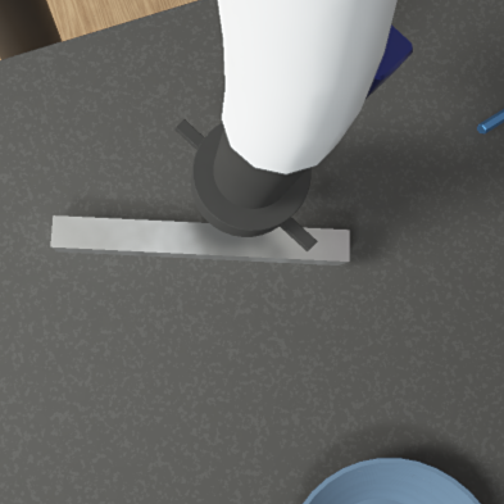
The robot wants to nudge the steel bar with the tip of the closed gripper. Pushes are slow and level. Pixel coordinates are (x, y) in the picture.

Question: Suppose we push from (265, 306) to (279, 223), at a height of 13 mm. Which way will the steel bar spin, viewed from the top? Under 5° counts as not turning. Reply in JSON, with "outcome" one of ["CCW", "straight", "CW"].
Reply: {"outcome": "CCW"}
